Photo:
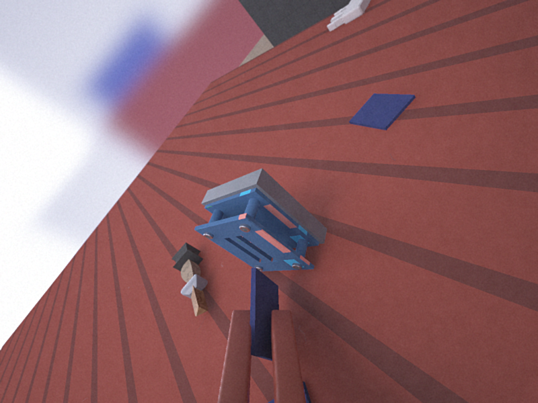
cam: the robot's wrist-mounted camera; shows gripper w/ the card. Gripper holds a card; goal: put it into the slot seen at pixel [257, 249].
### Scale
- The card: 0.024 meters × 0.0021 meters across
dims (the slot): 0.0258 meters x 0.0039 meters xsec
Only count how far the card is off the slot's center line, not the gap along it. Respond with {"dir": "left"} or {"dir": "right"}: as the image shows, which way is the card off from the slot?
{"dir": "right"}
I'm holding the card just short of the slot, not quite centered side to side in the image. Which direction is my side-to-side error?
Rightward.
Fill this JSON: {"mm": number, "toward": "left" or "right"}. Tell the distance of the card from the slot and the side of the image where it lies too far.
{"mm": 7, "toward": "right"}
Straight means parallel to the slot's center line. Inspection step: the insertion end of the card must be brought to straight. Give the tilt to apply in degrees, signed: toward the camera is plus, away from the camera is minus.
6°
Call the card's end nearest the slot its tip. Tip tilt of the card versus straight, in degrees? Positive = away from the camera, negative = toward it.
+6°
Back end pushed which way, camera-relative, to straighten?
Away from the camera.
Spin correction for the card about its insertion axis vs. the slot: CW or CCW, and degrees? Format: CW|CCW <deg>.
CCW 17
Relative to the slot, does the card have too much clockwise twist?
Yes.
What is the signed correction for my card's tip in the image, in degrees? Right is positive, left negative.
16°
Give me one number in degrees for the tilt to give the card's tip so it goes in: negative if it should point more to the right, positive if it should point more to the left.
-16°
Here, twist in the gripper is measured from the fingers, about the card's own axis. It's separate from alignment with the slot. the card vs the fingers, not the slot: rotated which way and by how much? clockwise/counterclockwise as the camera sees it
counterclockwise, 26°
